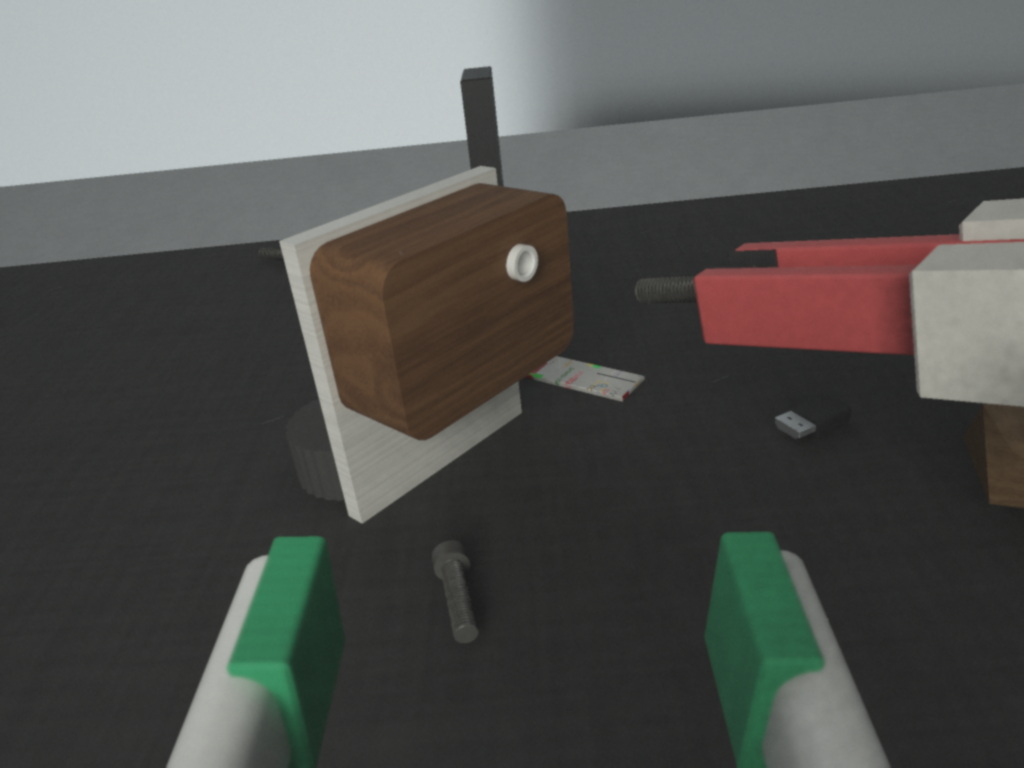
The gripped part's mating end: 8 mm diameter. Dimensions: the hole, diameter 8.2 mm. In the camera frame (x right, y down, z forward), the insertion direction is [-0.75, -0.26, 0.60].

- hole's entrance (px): (526, 263)
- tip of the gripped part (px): (641, 291)
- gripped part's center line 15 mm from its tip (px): (683, 289)
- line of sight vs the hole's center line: 51°
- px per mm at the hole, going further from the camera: 1.8
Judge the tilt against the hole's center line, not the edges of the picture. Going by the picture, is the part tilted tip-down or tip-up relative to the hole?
tip-down
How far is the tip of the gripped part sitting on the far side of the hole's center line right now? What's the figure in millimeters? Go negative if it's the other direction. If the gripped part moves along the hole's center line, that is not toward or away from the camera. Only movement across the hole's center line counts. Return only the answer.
-0.6
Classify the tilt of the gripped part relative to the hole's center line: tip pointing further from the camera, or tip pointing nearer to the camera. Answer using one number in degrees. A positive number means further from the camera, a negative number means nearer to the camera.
+5
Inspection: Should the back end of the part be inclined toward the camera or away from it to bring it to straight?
The back end should be inclined 5° away from the camera.
